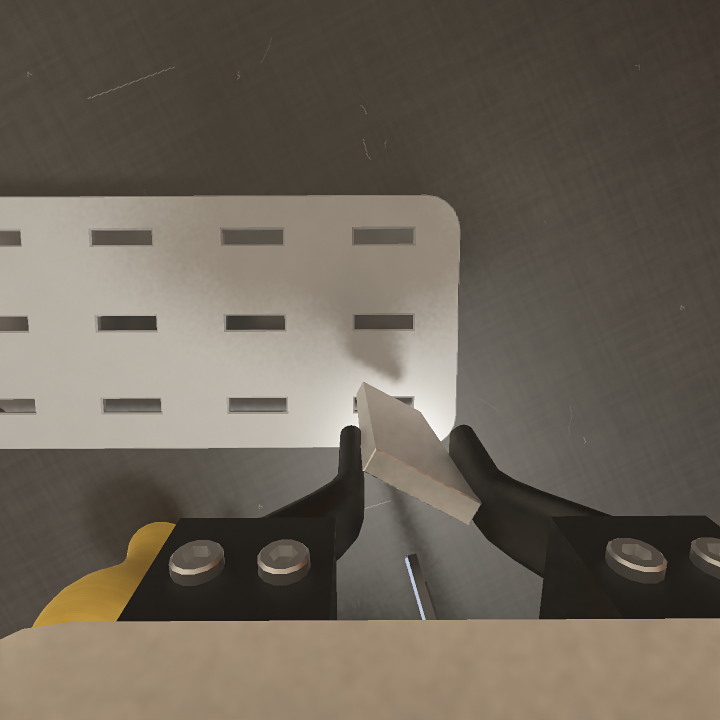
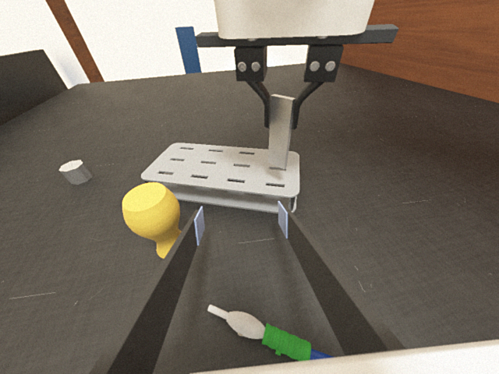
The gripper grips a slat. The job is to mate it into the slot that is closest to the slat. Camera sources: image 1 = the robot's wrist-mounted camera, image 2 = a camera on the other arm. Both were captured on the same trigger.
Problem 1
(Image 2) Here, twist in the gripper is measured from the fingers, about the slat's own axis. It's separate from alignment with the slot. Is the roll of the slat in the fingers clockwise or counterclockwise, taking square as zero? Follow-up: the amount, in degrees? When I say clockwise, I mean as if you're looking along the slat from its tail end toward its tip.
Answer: clockwise, 28°
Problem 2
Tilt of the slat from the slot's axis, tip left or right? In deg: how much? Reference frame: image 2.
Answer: 0°
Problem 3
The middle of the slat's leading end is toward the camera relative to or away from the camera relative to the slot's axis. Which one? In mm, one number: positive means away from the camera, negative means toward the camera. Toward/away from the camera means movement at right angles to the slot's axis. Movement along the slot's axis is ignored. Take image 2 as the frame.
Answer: 4.8
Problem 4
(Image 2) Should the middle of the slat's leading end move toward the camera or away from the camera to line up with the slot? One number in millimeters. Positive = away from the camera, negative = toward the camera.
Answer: -4.8
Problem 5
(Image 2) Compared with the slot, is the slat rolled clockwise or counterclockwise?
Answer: clockwise
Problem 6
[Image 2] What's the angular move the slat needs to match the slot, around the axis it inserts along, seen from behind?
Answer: 28 degrees counterclockwise
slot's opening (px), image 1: (383, 404)
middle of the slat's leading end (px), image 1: (388, 402)
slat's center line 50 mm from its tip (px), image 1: (415, 468)
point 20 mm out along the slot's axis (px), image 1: (388, 421)
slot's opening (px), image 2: (275, 184)
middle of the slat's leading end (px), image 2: (277, 164)
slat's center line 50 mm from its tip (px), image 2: (282, 108)
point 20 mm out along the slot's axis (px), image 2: (276, 167)
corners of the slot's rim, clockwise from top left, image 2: (266, 182), (284, 184), (284, 187), (265, 185)
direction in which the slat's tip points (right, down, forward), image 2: [0.03, 0.75, 0.66]
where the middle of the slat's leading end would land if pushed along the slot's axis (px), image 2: (275, 181)
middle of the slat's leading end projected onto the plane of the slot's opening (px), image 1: (383, 389)
